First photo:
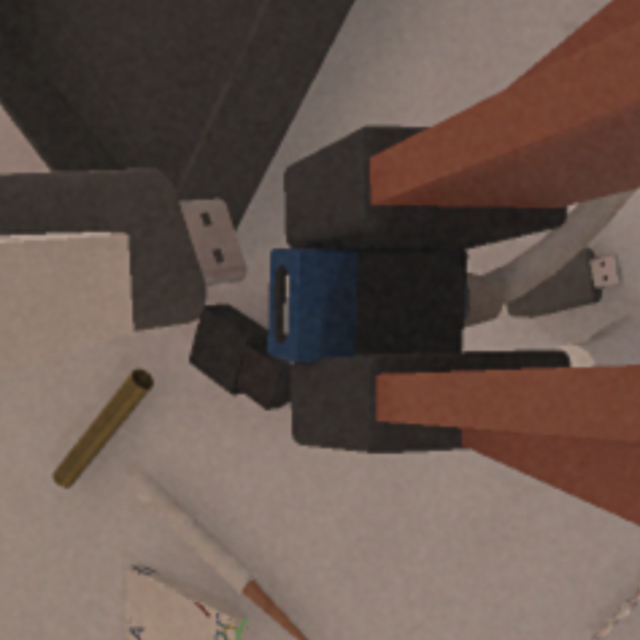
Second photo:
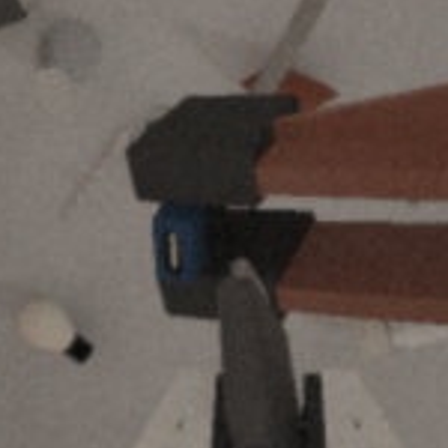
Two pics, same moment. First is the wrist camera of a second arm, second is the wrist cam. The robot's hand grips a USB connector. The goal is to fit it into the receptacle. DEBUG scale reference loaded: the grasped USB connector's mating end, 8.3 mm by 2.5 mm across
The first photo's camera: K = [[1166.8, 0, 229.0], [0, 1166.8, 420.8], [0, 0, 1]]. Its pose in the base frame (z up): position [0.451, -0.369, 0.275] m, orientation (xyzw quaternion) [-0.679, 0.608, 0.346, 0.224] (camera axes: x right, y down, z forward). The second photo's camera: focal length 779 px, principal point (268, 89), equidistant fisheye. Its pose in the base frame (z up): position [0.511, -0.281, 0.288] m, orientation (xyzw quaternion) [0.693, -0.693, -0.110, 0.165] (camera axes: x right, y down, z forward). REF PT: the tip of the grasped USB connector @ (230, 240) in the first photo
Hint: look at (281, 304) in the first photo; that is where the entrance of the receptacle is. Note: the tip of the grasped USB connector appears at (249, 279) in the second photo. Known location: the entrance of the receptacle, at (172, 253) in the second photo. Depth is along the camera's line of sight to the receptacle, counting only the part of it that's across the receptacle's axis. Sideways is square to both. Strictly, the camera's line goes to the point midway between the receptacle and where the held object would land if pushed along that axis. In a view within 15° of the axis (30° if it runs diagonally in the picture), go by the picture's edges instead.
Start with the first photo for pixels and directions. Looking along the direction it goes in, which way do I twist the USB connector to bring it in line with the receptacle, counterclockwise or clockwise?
Twist it 24° clockwise.
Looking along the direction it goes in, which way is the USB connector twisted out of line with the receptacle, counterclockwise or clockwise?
It's twisted 24° counterclockwise out of line.
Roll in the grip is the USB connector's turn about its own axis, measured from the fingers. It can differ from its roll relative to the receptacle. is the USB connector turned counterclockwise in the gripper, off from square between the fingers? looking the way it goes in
yes
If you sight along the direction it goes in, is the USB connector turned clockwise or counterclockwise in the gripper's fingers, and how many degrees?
Counterclockwise, 24 degrees
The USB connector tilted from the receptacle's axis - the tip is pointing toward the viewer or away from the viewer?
away
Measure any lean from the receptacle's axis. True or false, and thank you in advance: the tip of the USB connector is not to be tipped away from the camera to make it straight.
True
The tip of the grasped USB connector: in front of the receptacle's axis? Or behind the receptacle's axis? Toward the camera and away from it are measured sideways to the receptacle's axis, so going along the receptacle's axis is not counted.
in front
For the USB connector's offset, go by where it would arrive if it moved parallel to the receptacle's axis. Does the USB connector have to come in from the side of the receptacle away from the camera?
No
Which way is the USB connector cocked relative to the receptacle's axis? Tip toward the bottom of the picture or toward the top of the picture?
up
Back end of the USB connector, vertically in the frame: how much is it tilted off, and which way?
4°, down
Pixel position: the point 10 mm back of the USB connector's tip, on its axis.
(148, 247)
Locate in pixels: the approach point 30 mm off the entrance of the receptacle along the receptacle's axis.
(26, 311)
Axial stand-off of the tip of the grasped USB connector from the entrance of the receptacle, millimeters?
14.8 mm
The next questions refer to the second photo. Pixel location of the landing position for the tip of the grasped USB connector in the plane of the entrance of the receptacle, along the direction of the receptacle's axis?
(269, 224)
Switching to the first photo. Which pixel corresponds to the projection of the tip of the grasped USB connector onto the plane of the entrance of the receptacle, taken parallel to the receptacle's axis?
(361, 240)
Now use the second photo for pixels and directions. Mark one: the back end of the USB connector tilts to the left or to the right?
right
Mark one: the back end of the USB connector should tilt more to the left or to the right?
left
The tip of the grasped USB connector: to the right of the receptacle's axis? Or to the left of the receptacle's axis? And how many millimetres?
right, 12.1 mm
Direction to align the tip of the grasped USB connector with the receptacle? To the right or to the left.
left
